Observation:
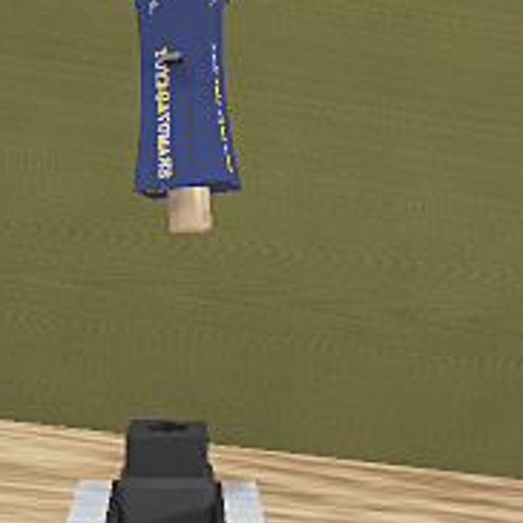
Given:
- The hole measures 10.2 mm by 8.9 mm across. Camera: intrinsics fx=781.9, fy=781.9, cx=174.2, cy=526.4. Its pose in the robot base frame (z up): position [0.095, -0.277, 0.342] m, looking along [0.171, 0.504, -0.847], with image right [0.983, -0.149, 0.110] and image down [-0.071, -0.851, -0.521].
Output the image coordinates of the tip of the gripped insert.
(190, 230)
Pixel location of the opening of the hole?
(167, 427)
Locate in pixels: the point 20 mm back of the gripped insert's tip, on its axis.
(184, 114)
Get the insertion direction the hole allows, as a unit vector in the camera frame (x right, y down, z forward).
[-0.01, 0.95, 0.30]
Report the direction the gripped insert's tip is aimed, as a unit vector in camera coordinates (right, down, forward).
[0.05, 0.97, 0.25]
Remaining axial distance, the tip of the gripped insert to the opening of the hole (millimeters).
37.3 mm
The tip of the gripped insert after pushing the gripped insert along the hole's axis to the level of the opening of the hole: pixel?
(187, 427)
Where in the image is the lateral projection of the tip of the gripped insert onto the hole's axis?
(168, 230)
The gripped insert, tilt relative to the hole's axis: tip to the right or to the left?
Right
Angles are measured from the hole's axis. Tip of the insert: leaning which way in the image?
Right
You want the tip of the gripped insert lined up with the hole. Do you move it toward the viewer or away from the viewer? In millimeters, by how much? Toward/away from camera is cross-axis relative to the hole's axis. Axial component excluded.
Unclear from this view: somewhere between 7.0 mm toward and 7.0 mm away. A closer look or another angle would help.
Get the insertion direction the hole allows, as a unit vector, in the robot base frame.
[-0.02, -0.66, -0.75]
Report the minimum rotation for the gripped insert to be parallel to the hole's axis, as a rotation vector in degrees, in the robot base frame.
[3, 2, -2]
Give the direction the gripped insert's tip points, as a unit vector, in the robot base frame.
[0.03, -0.70, -0.71]
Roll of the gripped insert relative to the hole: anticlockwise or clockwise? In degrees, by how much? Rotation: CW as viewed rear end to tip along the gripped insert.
Hard to tell from this view: somewhere between 22° clockwise and 6° anticlockwise. I'd look again from closer, or from another side.
